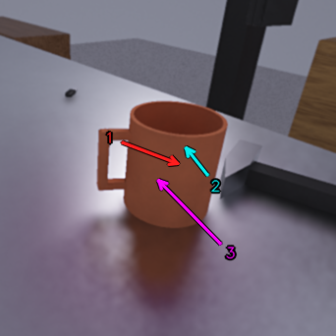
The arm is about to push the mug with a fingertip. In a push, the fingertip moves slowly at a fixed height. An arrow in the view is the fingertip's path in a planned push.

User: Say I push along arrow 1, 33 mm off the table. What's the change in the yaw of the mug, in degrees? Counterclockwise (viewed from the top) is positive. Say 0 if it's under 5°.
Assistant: -42
